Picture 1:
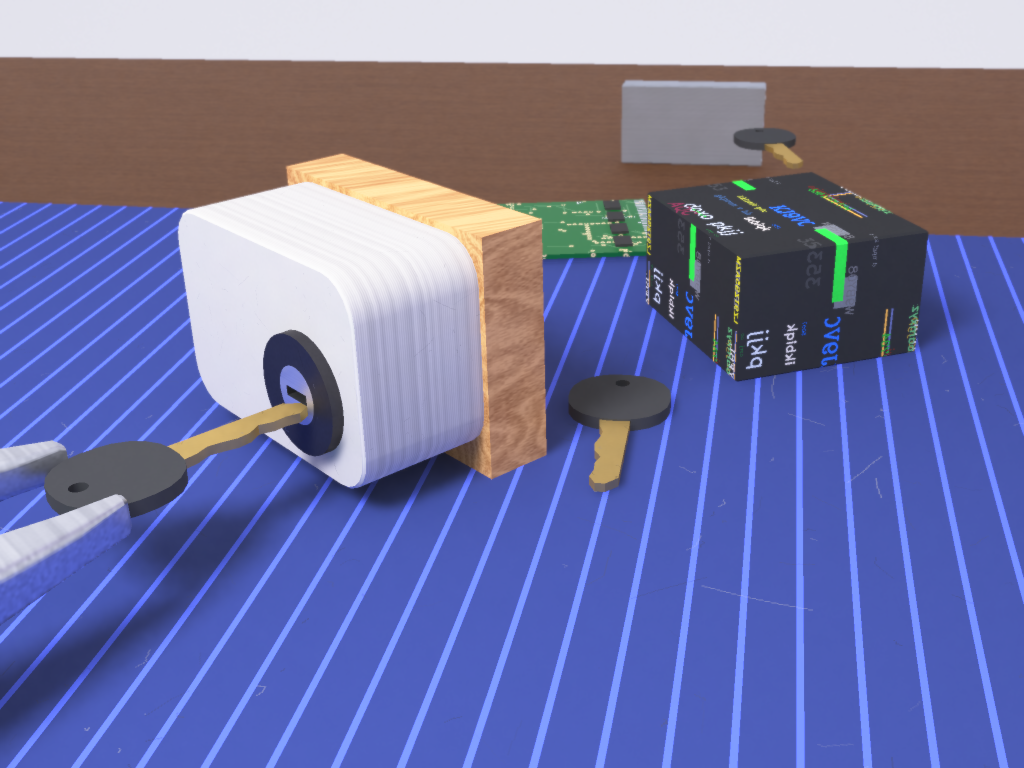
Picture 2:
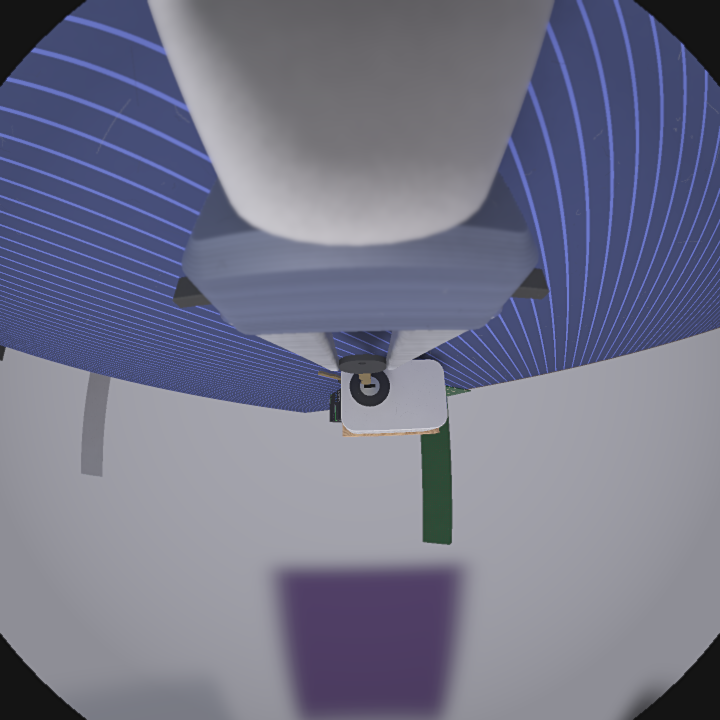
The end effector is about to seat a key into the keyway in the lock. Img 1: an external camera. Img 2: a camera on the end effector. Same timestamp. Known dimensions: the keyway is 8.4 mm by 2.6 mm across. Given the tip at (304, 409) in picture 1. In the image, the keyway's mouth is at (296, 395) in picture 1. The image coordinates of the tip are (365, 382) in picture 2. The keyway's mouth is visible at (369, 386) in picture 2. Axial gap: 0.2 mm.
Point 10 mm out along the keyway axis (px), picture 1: (257, 409)
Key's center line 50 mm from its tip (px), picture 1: (95, 488)
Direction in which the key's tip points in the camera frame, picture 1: [0.74, -0.31, 0.60]
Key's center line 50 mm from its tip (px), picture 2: (362, 362)
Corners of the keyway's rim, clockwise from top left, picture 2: (363, 384), (375, 384), (375, 387), (364, 387)
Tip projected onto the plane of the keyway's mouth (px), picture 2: (365, 382)
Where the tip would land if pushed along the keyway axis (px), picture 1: (305, 409)

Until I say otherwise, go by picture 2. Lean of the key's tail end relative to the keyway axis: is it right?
No

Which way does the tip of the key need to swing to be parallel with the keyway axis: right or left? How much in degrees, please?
Left, 2°

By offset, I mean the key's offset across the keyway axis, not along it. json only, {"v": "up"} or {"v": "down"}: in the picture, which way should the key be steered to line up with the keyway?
{"v": "down"}

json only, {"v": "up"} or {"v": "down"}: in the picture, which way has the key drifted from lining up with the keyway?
{"v": "up"}

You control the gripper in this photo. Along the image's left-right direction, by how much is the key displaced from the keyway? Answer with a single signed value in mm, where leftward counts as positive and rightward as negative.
+3.2 mm

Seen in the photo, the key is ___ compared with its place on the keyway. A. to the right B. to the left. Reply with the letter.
B

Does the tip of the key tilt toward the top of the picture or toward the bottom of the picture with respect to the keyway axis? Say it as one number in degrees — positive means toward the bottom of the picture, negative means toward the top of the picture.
0

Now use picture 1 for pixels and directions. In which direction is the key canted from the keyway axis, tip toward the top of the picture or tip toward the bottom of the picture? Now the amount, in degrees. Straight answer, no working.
Up, 1°

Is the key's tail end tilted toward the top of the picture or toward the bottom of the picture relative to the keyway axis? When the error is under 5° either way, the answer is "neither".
neither
